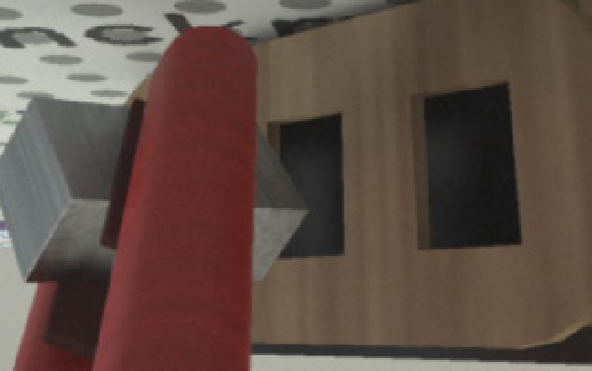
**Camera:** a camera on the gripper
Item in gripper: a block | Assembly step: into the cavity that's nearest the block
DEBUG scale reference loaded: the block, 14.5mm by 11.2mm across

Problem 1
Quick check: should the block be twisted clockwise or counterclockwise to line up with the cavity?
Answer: clockwise
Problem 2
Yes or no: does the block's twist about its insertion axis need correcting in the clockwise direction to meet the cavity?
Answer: Yes
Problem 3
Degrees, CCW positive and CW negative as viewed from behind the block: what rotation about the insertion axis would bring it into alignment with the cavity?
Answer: -40°
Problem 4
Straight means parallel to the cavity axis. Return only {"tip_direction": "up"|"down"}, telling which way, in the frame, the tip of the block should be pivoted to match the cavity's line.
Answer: {"tip_direction": "down"}
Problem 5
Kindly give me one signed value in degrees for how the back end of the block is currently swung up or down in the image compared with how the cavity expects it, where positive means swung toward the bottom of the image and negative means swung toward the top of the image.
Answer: +2°
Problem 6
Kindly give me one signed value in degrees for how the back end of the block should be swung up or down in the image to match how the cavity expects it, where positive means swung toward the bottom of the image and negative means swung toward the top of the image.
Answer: -2°
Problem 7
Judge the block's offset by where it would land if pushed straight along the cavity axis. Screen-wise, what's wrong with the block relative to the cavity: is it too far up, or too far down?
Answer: It's too far down on the screen.
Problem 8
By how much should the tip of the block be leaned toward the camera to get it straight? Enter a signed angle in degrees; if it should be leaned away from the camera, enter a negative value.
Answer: -2°
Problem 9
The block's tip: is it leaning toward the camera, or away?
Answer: toward
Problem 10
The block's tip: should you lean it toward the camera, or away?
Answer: away
